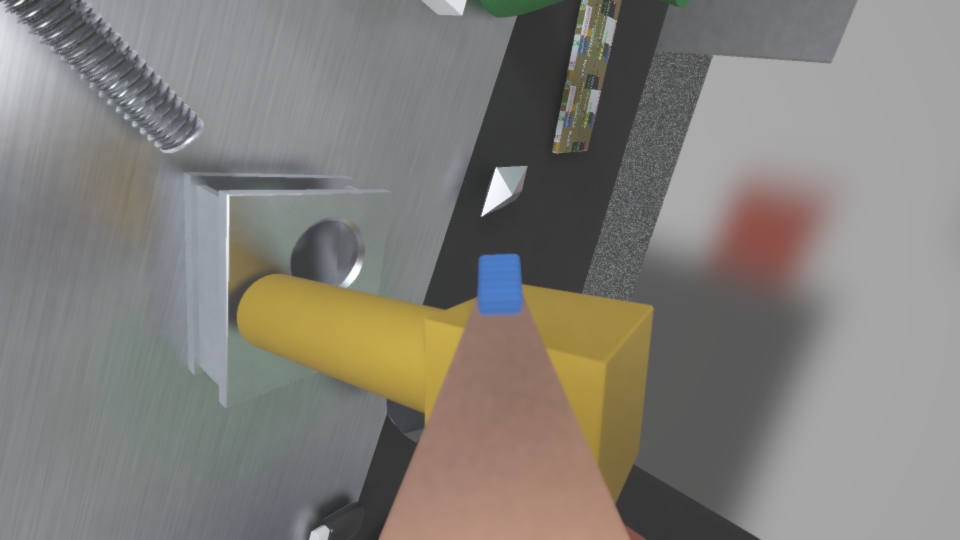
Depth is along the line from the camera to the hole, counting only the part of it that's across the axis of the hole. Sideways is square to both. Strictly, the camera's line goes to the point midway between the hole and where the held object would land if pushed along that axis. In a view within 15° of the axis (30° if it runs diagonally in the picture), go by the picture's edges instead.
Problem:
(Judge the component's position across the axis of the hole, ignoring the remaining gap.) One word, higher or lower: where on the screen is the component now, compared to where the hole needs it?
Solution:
lower
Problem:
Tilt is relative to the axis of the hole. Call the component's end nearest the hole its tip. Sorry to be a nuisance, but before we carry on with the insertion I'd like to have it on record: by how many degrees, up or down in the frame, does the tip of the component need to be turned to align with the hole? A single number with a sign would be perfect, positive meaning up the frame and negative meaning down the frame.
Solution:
+12°
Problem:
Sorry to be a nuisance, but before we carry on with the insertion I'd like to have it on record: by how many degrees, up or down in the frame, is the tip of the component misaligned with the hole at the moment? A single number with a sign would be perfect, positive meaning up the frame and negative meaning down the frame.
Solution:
-12°
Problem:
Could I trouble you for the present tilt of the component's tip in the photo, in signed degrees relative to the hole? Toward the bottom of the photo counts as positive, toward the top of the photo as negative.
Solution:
+12°
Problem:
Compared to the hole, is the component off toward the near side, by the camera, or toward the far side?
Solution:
Toward the near side, 10 mm.
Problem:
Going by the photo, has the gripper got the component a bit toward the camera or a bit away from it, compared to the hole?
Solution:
A bit toward the camera, 10 mm.
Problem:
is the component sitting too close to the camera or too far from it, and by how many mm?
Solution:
too close to the camera, 10 mm
